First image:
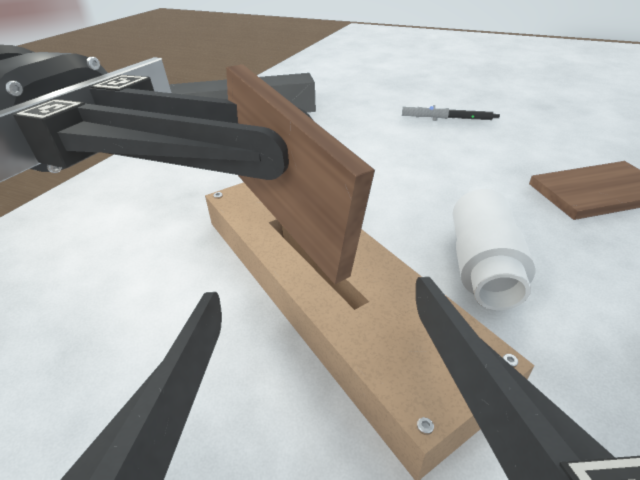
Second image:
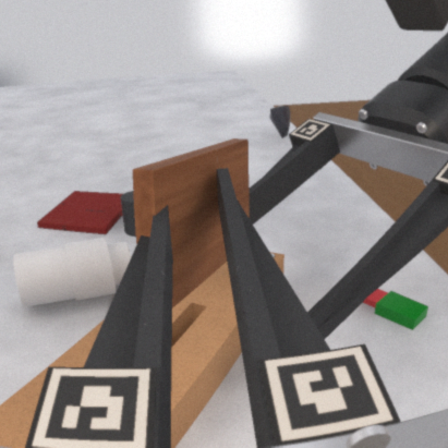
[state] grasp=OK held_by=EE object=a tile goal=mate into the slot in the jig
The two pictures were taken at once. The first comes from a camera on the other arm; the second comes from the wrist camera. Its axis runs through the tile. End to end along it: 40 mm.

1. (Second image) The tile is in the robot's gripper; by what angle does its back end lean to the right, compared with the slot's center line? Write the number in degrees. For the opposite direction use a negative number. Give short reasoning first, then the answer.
Leading end at (205, 272)
30 mm back along its center line: (202, 183)
If it were straight, that would be at (200, 187)
The difference has a component of 3.4 px to the right
At about 3.26 px/mm, that's 3.4 / 3.26 = 1.0 mm
Its back end leans asin(1.0 / 30) = 2° that way, so its leading end points to the left
=> 2

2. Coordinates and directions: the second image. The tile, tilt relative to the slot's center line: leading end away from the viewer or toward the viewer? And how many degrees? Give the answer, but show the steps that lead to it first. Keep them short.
Leading end at (205, 272)
30 mm back along its center line: (202, 183)
If it were straight, that would be at (200, 187)
The difference has a component of 5.5 px away from the viewer
At about 1.19 px/mm, that's 5.5 / 1.19 = 4.6 mm
Its back end leans asin(4.6 / 30) = 9° that way, so its leading end points toward the viewer
=> 9° toward

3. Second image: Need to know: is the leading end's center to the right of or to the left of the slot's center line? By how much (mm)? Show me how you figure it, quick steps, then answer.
Leading end at (205, 272), slot at (155, 353)
Gap along the axis ≈ 34.3 mm
Pushed straight in, it lands at (209, 350)
Its miss has a component of 53.8 px to the right
Scale that way ≈ 2.77 px/mm
Offset = 53.8 / 2.77 = 19.4 mm
=> 19.4 mm right

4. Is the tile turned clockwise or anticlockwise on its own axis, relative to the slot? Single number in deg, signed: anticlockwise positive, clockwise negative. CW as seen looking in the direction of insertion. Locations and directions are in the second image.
2

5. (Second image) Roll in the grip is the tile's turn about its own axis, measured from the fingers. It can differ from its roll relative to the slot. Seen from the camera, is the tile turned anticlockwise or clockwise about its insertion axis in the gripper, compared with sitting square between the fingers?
Clockwise

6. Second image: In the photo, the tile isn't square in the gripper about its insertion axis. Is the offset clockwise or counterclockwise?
Clockwise

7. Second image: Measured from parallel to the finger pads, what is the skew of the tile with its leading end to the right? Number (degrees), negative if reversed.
-2
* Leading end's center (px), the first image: (284, 217)
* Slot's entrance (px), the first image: (313, 257)
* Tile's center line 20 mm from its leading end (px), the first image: (286, 169)
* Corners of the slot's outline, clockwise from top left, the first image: (268, 222), (281, 217), (369, 301), (354, 310)
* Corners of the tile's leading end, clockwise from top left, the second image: (141, 313), (234, 240), (249, 241), (161, 318)
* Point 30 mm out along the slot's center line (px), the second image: (147, 286)
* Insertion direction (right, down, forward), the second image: [0.05, 0.97, 0.23]
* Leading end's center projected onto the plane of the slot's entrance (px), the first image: (291, 286)
